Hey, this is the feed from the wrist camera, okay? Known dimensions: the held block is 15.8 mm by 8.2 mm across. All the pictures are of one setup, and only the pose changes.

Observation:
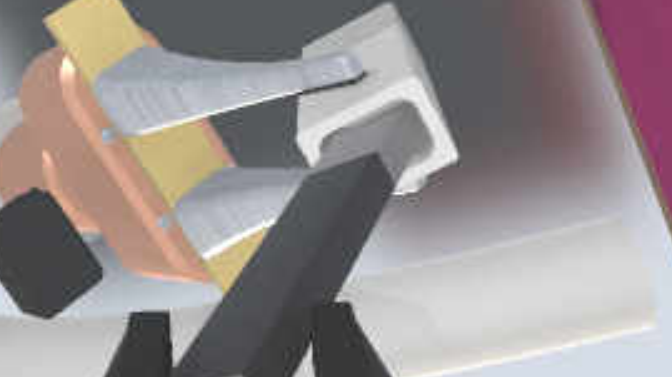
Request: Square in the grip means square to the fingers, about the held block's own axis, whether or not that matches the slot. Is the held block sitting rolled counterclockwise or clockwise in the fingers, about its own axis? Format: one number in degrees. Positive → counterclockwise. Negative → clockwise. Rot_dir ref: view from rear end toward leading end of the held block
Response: +29
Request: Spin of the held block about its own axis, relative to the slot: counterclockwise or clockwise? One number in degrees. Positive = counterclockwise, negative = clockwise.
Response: 0
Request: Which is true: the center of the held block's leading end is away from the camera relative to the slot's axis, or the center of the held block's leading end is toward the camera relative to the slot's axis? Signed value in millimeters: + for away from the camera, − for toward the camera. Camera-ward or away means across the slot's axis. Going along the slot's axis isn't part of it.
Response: -6.1
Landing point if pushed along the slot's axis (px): (372, 120)
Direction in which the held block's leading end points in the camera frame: [0.39, -0.49, 0.78]

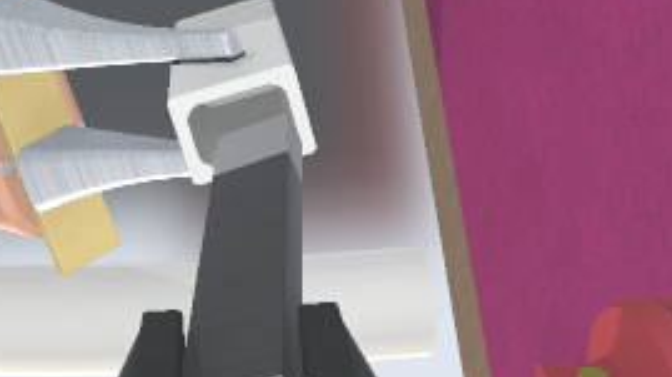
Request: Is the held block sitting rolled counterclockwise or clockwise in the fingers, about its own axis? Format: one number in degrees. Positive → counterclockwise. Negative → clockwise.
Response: +20
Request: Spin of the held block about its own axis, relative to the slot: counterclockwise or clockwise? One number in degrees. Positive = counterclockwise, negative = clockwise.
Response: +6
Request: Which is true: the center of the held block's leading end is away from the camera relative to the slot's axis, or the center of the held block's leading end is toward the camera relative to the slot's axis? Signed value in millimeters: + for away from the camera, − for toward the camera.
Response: -1.6
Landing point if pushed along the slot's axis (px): (256, 116)
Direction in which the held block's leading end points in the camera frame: [0.07, -0.50, 0.87]

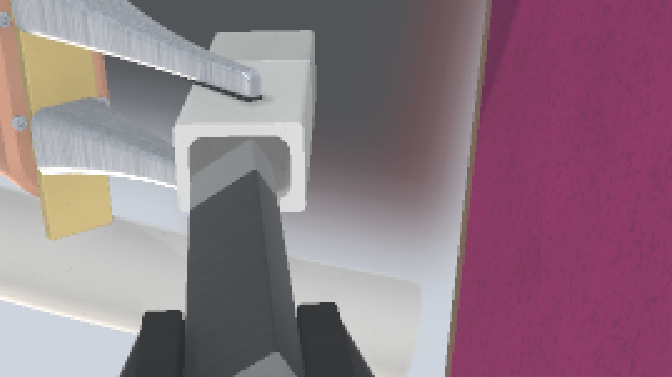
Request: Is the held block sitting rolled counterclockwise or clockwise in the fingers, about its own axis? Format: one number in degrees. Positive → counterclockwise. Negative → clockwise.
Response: +31
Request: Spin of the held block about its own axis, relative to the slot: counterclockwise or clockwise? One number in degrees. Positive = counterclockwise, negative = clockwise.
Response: +31
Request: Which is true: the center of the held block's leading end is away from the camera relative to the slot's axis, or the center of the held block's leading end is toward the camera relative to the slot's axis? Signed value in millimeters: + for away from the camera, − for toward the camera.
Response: -4.6
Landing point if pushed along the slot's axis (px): (238, 148)
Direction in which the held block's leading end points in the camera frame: [-0.01, -0.40, 0.92]
